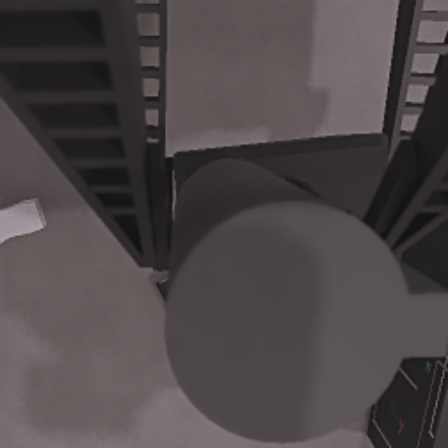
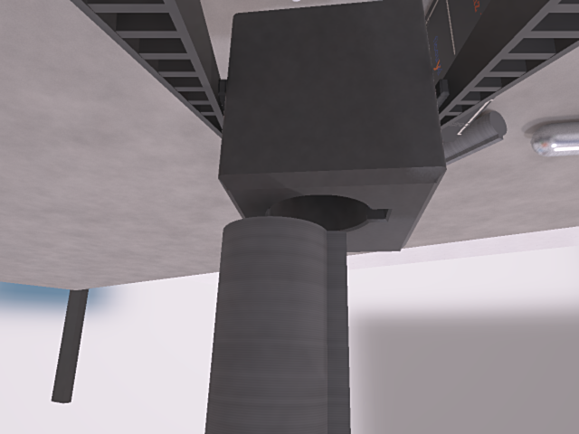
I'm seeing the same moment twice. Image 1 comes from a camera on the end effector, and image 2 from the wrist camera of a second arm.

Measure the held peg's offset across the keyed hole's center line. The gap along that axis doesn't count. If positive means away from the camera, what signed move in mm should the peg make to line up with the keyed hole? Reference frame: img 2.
+4.6 mm
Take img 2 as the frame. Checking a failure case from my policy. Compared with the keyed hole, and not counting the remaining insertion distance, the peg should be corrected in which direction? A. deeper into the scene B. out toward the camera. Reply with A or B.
A
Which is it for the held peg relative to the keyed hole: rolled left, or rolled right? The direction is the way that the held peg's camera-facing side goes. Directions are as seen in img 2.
right
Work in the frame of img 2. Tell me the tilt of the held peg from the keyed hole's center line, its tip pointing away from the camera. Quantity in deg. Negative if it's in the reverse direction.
-1
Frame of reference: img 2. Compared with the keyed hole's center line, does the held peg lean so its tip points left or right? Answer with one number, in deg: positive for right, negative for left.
1
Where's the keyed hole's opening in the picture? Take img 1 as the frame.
(273, 237)
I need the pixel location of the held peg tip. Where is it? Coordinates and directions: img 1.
(229, 218)
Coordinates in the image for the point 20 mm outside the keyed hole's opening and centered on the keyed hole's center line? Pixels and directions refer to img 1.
(286, 249)
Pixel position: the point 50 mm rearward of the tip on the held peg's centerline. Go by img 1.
(249, 257)
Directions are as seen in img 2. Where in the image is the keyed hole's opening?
(318, 217)
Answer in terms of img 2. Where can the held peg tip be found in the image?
(275, 234)
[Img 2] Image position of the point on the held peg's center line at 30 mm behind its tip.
(269, 376)
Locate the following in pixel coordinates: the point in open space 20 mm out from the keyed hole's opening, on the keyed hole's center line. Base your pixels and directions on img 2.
(319, 300)
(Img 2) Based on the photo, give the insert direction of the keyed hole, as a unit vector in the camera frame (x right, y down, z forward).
[0.02, -0.93, 0.36]
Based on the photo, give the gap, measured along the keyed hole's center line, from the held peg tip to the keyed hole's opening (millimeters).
6.1 mm
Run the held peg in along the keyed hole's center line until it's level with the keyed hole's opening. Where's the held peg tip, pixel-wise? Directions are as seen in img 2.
(276, 209)
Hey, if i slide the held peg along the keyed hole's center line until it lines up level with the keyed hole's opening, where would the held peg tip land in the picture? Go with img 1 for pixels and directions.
(227, 216)
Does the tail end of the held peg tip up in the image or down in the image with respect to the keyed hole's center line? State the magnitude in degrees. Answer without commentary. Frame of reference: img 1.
down, 1°
